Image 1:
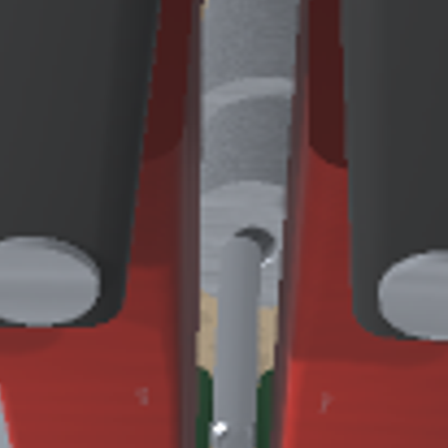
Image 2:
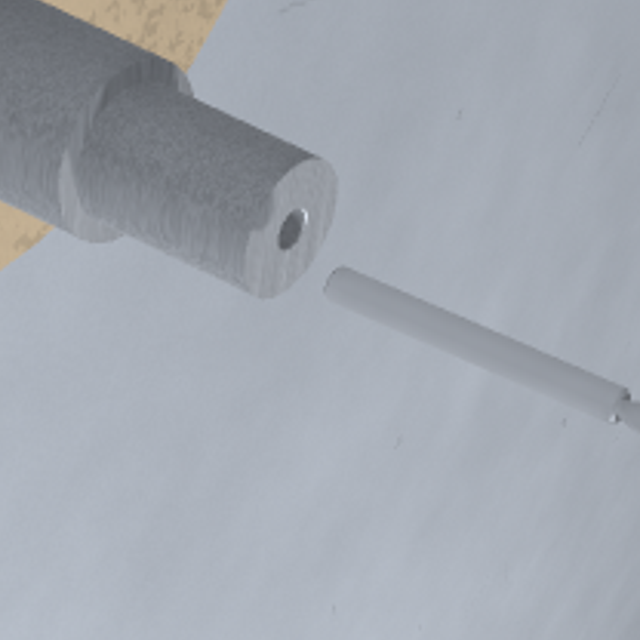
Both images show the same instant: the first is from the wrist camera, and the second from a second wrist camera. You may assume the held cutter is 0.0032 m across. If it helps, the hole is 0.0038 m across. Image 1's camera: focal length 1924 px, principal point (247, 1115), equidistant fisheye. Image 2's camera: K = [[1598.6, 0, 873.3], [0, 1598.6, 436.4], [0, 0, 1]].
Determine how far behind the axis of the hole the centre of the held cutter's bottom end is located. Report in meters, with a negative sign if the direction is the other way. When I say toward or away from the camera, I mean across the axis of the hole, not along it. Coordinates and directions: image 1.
-0.0034

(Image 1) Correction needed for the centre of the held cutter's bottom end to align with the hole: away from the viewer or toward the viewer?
away
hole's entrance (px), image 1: (254, 246)
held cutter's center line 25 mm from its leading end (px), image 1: (233, 426)
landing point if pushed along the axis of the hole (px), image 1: (247, 211)
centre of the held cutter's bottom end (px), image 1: (240, 251)
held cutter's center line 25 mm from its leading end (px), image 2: (600, 398)
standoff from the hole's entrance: 0.0065 m
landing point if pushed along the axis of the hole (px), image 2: (266, 250)
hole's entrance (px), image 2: (292, 229)
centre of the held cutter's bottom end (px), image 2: (334, 282)

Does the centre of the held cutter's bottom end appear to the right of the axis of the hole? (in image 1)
no

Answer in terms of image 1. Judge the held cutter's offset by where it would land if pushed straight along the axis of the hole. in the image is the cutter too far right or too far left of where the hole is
too far left
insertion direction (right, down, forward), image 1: [0.08, -0.85, 0.53]
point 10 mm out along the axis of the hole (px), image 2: (395, 278)

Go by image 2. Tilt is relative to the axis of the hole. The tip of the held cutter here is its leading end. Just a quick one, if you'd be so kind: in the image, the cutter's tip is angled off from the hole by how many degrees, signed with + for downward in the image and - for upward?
+2°
